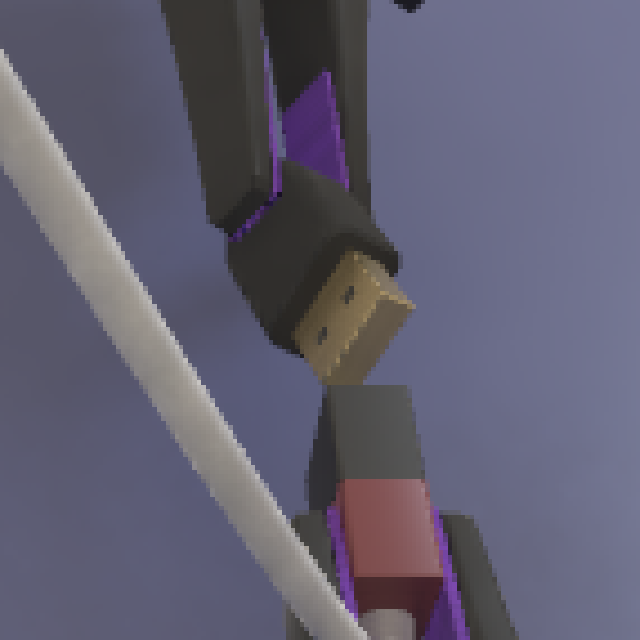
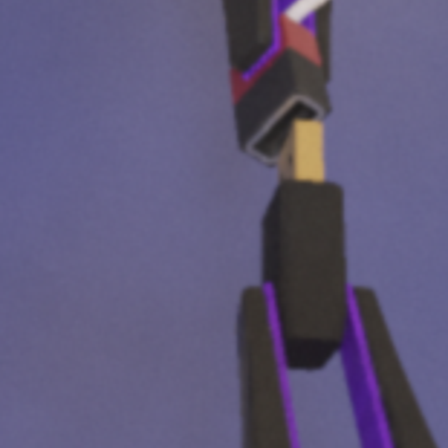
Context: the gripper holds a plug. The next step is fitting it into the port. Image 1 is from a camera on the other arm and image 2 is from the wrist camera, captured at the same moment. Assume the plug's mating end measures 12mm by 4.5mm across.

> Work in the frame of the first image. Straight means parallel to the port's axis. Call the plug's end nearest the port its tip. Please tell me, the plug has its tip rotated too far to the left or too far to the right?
Too far to the right.

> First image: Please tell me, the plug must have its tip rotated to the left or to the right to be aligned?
To the left.

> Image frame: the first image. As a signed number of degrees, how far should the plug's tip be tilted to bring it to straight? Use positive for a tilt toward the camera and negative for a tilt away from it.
-15°

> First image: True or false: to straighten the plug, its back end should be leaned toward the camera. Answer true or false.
true

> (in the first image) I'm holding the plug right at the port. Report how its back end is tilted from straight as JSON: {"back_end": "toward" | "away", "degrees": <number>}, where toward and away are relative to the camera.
{"back_end": "away", "degrees": 15}

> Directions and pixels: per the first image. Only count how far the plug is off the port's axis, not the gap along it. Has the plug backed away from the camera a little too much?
No

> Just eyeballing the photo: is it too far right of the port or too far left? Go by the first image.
It's too far right.
